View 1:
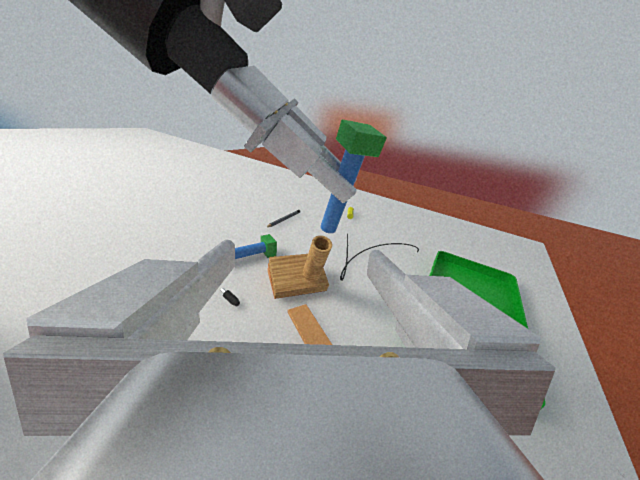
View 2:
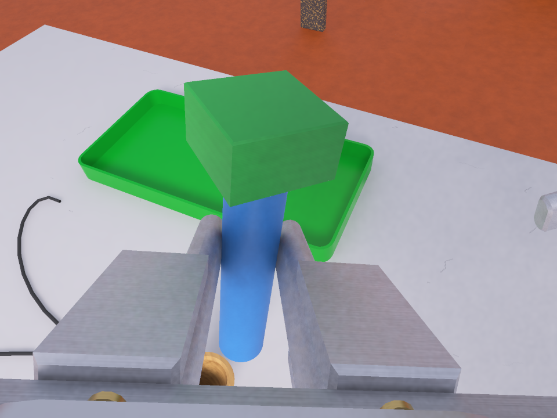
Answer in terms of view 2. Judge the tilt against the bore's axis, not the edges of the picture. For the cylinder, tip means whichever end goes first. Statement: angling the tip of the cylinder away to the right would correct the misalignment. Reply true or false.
false
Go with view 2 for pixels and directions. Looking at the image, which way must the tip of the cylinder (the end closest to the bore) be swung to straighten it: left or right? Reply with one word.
left
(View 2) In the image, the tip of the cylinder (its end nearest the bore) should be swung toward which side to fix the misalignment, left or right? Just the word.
left
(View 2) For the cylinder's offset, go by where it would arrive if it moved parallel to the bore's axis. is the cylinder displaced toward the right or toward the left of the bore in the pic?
toward the right
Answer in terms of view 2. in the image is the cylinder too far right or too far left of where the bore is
too far right
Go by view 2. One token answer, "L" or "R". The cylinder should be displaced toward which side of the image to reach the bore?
L
